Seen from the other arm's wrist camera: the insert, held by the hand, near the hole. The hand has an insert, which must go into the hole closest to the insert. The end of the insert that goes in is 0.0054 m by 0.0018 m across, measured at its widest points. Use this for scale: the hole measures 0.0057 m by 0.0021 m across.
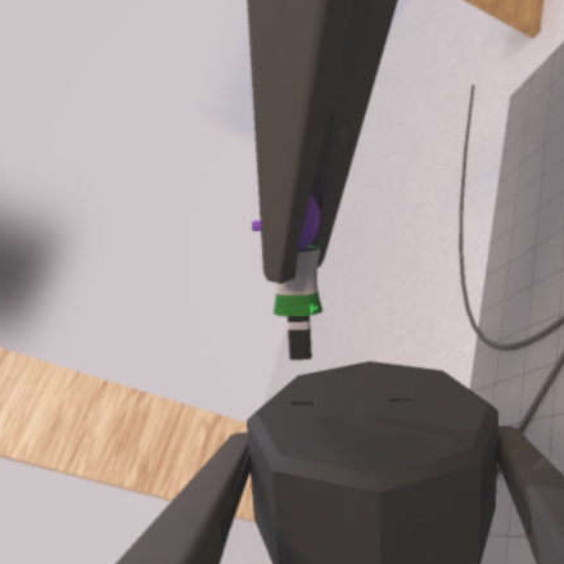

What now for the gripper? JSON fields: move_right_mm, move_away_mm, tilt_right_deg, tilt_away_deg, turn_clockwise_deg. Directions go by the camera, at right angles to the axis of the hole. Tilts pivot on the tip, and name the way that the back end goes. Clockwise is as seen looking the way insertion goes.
{"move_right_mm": 0.1, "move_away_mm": -0.1, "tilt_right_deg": 0, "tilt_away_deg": 0, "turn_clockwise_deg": 0}

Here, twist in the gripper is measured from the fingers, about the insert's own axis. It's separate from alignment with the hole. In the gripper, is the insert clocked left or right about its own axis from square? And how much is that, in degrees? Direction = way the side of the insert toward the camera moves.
Right, 22 deg

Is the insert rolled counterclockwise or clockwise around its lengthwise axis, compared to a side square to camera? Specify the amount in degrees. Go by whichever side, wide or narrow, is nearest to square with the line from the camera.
Clockwise, 6 deg
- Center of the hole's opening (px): (303, 402)
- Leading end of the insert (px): (300, 358)
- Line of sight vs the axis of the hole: 63 deg
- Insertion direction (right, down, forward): [0.02, 0.97, 0.23]
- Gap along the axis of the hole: 11 mm
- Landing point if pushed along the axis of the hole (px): (302, 402)
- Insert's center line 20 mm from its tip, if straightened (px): (296, 277)
